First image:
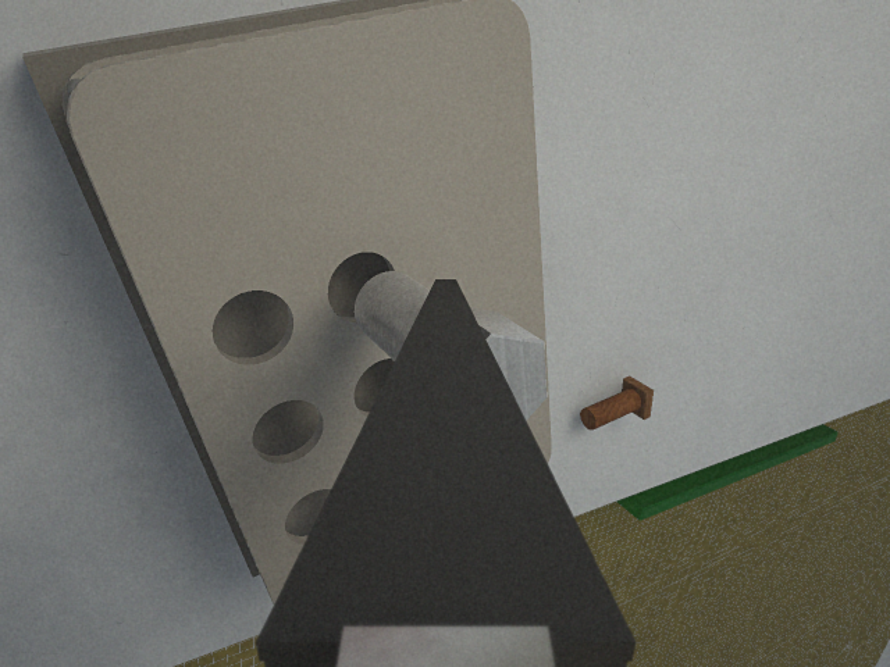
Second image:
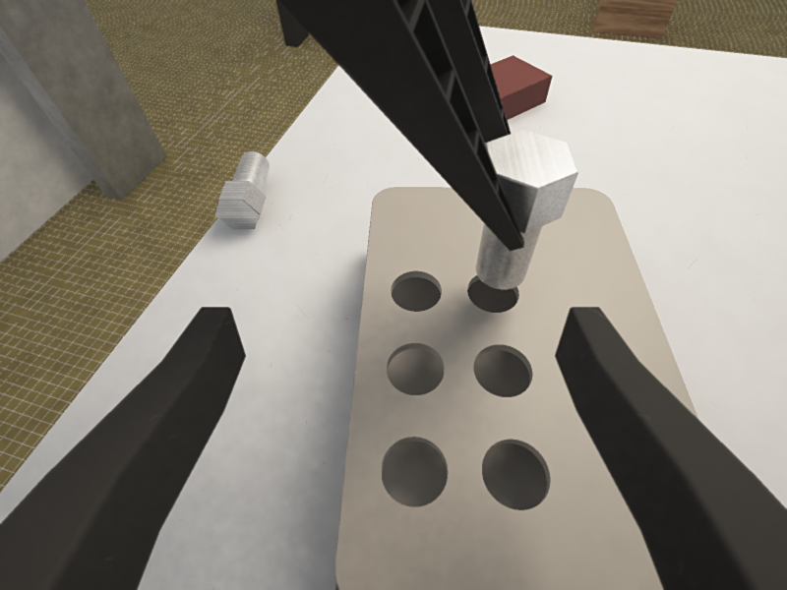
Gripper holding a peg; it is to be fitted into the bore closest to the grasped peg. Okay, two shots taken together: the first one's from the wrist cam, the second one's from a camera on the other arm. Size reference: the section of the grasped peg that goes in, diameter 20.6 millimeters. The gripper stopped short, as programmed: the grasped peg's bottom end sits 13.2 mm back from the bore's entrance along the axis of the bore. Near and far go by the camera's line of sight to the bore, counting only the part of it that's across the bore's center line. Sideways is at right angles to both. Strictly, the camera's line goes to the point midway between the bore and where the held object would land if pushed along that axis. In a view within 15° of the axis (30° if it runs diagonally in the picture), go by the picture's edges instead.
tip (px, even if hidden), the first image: (384, 303)
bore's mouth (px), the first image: (363, 288)
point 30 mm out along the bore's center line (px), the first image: (409, 325)
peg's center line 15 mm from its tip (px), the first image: (408, 322)
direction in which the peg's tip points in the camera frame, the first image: [-0.51, -0.38, 0.77]
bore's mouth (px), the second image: (493, 291)
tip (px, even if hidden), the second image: (499, 272)
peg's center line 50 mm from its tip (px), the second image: (525, 174)
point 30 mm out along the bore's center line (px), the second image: (505, 245)
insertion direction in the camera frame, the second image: [0.02, 0.60, 0.80]
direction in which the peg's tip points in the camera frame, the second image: [0.02, 0.60, 0.80]
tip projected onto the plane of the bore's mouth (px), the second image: (494, 291)
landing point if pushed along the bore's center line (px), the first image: (365, 287)
